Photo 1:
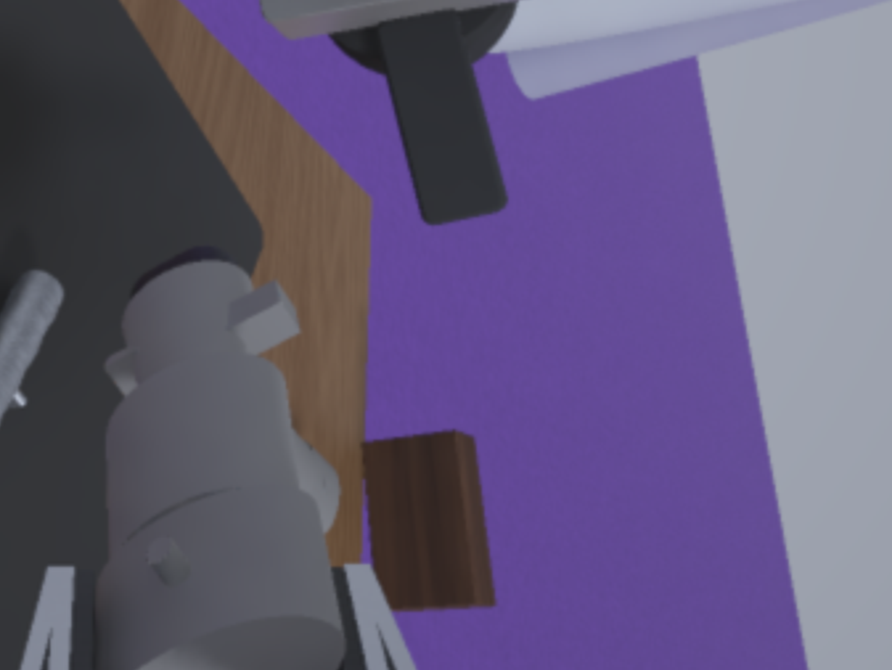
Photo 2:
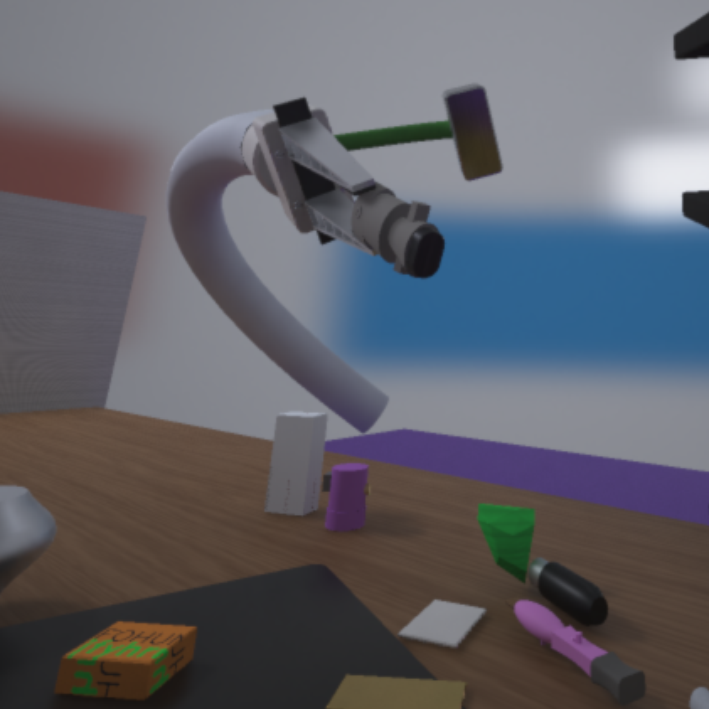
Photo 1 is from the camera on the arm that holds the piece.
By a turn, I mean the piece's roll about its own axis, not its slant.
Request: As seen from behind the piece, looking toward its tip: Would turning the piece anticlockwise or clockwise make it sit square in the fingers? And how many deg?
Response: 32 degrees clockwise
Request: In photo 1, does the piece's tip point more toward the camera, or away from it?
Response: away
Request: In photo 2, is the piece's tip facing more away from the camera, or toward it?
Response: toward
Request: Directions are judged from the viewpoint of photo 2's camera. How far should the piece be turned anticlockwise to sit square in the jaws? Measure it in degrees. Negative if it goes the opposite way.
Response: 32
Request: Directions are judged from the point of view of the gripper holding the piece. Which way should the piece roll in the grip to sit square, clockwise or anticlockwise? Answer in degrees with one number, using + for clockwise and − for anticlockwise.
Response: 32
